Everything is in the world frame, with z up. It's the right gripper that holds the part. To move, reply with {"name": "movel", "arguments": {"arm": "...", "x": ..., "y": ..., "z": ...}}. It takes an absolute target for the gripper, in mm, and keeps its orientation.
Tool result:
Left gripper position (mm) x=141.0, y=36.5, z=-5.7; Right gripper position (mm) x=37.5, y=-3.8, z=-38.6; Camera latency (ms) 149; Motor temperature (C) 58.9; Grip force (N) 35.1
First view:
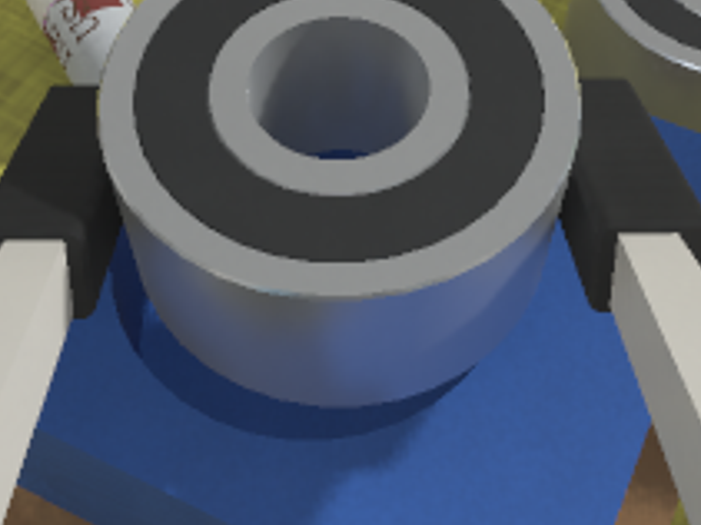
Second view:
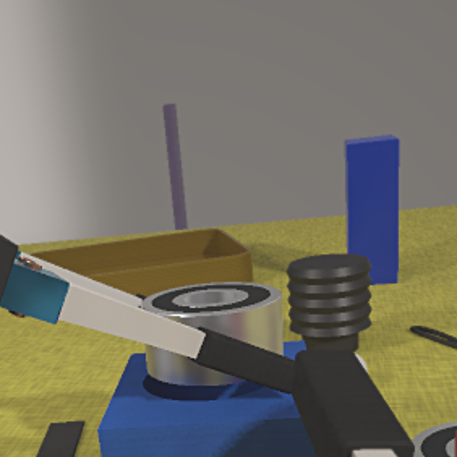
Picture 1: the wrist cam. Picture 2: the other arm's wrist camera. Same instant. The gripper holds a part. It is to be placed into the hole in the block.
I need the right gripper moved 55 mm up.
{"name": "movel", "arguments": {"arm": "right", "x": 37.5, "y": -3.8, "z": 16.4}}
